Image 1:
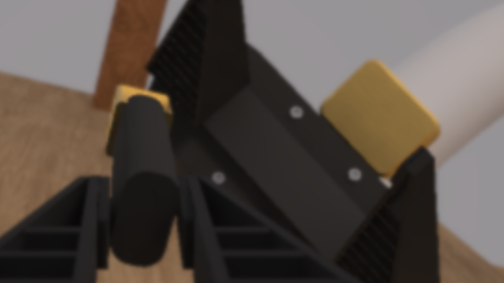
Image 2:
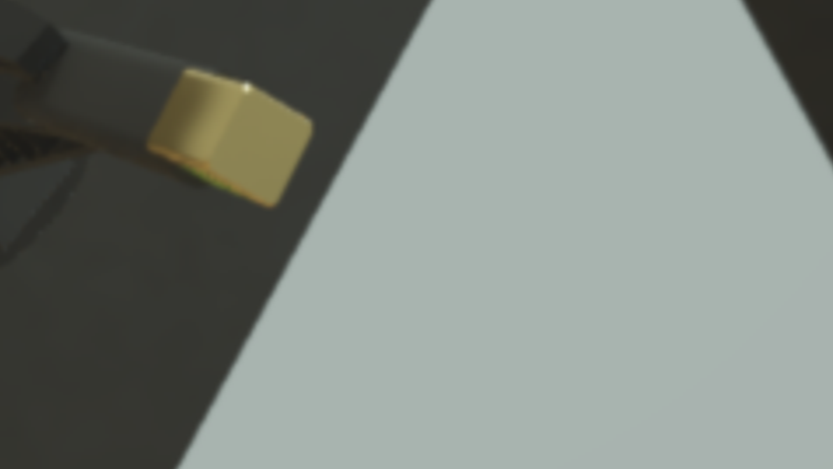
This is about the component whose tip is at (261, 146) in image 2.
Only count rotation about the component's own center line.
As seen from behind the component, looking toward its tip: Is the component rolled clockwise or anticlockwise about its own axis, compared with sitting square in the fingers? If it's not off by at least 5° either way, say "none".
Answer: clockwise
